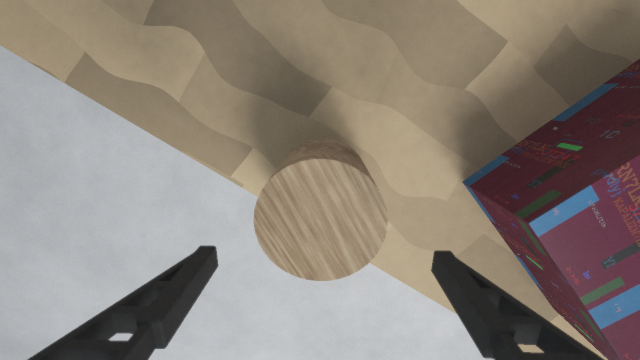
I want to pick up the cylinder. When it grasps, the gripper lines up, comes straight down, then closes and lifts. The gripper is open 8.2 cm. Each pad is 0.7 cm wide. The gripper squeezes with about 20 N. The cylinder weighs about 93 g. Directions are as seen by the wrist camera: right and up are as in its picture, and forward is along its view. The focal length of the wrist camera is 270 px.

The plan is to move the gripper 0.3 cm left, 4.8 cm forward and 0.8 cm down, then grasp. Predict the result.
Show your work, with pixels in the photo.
Open fingertips: [244, 245] and [390, 248]
Their height above the table: 3.1 cm
Way in: clear.
The fingers overlap it by 2.8 cm from their tips.
They meet a corner or a slope.
That's too steep for friction to hold.
Answer: It slips out as the fingers close.
